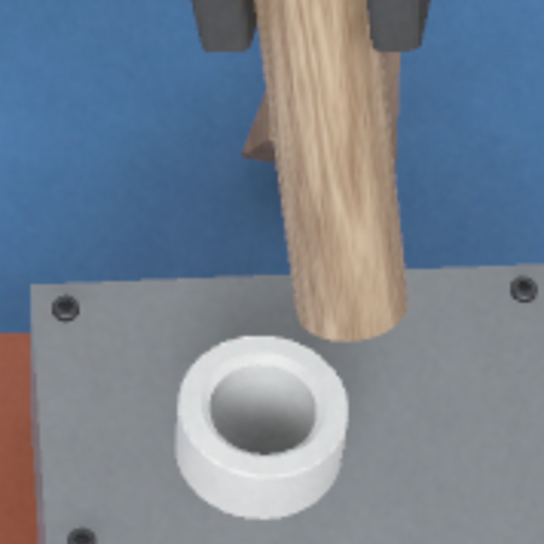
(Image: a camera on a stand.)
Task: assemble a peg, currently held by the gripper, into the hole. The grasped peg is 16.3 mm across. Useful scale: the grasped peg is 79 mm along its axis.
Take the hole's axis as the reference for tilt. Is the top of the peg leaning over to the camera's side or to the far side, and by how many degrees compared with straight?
To the far side, 15 degrees.
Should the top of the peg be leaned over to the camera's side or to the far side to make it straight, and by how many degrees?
To the camera's side, 15 degrees.
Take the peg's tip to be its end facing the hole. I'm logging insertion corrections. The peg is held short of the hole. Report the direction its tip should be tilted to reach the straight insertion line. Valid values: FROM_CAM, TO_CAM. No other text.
FROM_CAM
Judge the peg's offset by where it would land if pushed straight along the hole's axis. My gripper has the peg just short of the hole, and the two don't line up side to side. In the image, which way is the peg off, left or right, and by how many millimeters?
Right, 11.0 mm
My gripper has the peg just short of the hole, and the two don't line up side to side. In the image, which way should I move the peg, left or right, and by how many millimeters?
Left, 11.0 mm
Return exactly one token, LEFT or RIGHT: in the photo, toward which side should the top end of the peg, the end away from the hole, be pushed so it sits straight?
RIGHT
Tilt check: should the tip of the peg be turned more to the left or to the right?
left
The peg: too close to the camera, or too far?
Too close
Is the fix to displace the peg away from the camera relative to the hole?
Yes
